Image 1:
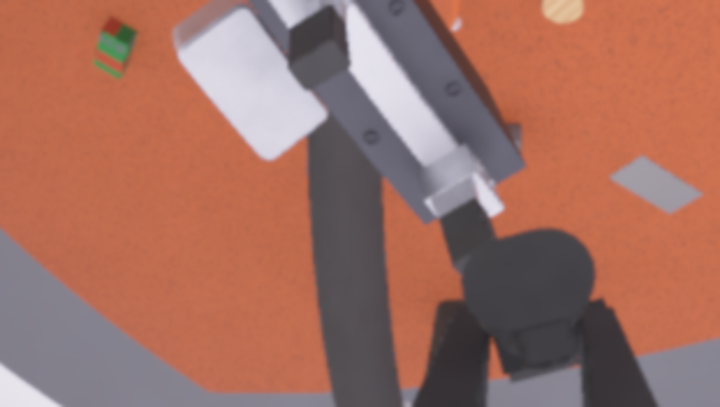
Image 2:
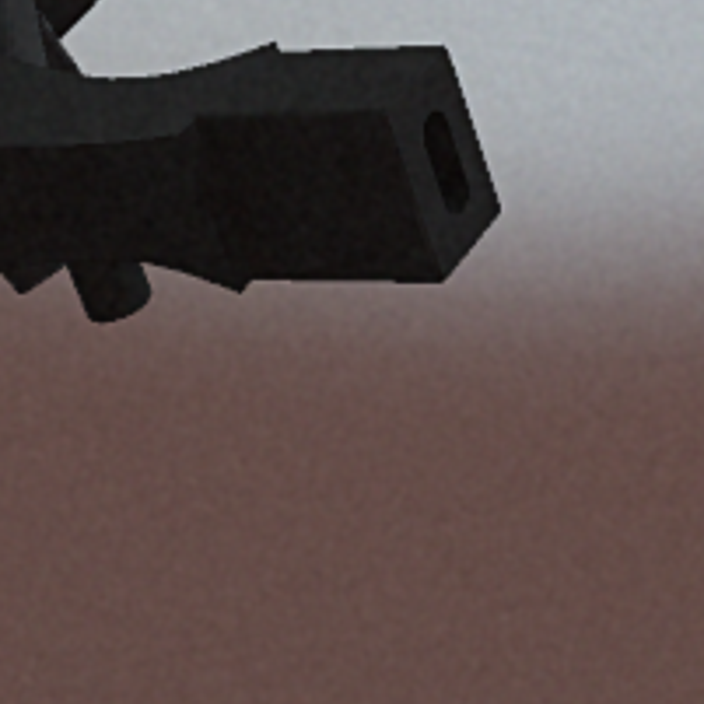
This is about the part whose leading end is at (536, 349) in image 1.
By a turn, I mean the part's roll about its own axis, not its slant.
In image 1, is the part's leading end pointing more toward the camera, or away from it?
Away

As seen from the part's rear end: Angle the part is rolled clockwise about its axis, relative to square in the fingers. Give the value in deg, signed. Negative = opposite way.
-16
